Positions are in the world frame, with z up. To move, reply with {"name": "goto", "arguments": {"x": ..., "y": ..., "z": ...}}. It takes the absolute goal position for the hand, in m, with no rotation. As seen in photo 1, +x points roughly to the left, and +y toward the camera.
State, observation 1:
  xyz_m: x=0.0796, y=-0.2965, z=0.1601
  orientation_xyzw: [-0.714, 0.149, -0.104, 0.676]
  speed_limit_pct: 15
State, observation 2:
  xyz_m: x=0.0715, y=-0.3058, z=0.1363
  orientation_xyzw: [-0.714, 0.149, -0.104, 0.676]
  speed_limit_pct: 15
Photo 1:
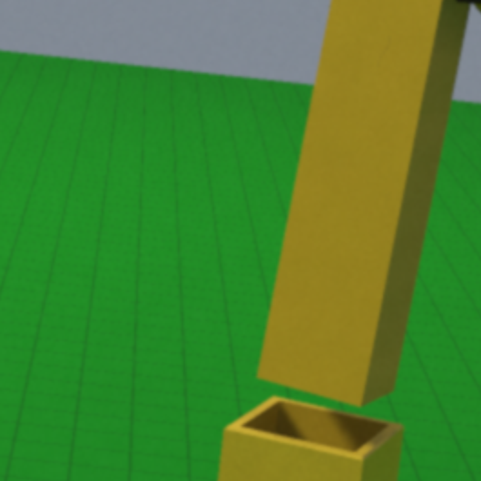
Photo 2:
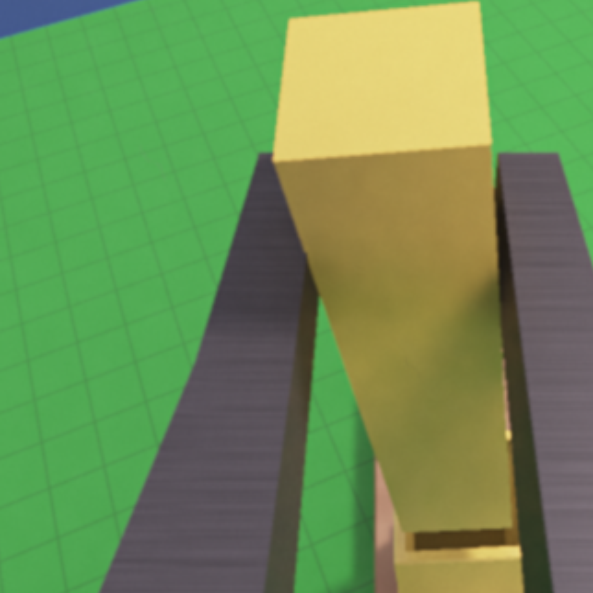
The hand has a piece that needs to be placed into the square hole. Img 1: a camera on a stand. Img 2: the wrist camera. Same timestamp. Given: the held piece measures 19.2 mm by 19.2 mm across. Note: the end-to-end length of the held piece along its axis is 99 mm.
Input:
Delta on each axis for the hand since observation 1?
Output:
x=-0.0081, y=-0.0093, z=-0.0238

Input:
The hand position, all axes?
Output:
x=0.0715, y=-0.3058, z=0.1363
